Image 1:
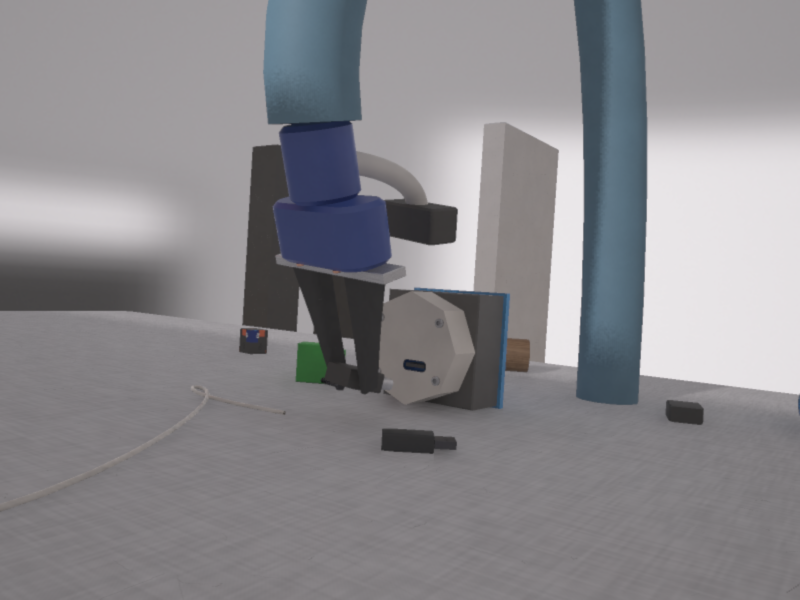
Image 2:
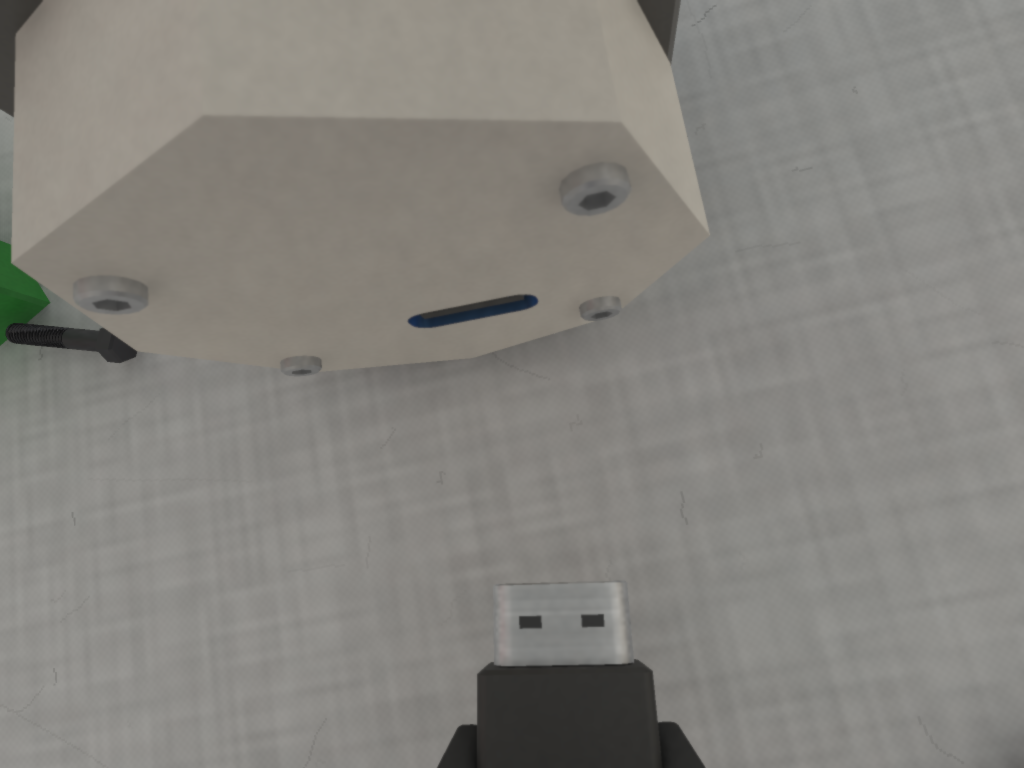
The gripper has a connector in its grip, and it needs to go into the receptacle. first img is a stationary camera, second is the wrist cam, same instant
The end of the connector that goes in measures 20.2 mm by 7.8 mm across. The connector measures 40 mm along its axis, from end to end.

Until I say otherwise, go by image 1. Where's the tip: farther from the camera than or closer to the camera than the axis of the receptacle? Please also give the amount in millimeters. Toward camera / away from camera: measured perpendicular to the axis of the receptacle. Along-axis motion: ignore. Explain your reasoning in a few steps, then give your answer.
Image 1: tip at [382, 382], receptacle at [414, 365]
Image 2: tip at [559, 582], receptacle at [473, 312]
Let g be the gap along the axis, d the offset away from image 1's camera, and s the offset downward in image 1
s ≈ 8.8 mm
In image 1 it looks 22.0 mm out along the axis: 0.6 g + 0.8 d - 0.01 s = 22.0
In image 2 it looks 42.3 mm out along the axis: 0.95 g + 0.12 d + 0.29 s = 42.3
Solving: g = 42.4 mm, d = -4.2 mm
Answer: 4.2 mm closer
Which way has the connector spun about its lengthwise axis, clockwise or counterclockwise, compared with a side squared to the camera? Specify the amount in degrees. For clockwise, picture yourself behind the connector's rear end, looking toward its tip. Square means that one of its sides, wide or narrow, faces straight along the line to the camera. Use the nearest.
6 deg clockwise
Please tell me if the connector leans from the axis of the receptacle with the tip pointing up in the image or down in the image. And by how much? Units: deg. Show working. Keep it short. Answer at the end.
Tip at [382, 382]
30 mm back along its center line: [349, 376]
If it were straight, that would be at [351, 385]
The difference has a component of 9.6 px up in the image
At about 1.61 px/mm, that's 9.6 / 1.61 = 6.0 mm
Its rear end leans asin(6.0 / 30) = 12° that way, so its tip points down in the image
Answer: 12 deg down
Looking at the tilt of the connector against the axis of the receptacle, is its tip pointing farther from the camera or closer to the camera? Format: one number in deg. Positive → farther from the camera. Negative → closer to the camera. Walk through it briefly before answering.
Tip at [382, 382]
30 mm back along its center line: [349, 376]
If it were straight, that would be at [351, 385]
The difference has a component of 2.0 px farther from the camera
At about 1.19 px/mm, that's 2.0 / 1.19 = 1.7 mm
Its rear end leans asin(1.7 / 30) = 3° that way, so its tip points closer to the camera
Answer: -3
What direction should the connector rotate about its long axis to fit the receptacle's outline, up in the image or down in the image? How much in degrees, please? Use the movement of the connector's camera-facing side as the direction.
6 deg up
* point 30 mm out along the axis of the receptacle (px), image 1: [387, 368]
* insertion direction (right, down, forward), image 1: [0.61, 0.02, 0.79]
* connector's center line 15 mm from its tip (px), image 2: [565, 693]
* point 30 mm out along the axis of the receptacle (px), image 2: [501, 508]
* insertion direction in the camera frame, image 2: [-0.15, -0.97, 0.19]
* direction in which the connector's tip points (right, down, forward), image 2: [-0.02, -0.93, 0.36]
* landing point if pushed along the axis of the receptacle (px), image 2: [517, 318]
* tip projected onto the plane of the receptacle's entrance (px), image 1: [420, 377]
